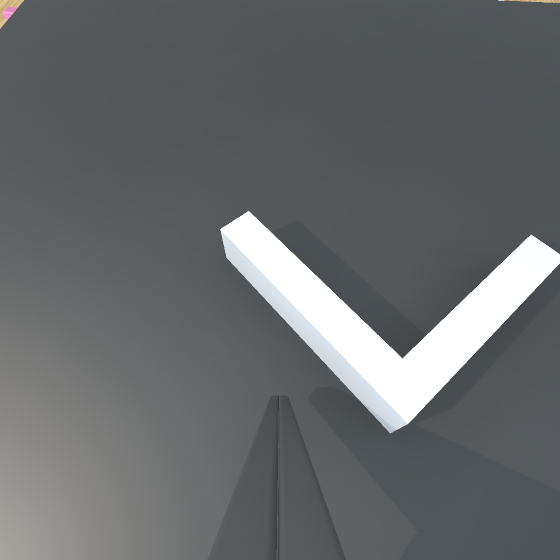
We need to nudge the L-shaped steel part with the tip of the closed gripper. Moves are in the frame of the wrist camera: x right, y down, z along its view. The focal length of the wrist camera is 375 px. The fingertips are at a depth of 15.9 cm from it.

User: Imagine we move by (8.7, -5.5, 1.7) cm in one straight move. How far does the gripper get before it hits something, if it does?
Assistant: About 3.0 cm

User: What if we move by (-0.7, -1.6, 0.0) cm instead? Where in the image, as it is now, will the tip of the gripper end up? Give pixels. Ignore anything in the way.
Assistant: (261, 362)
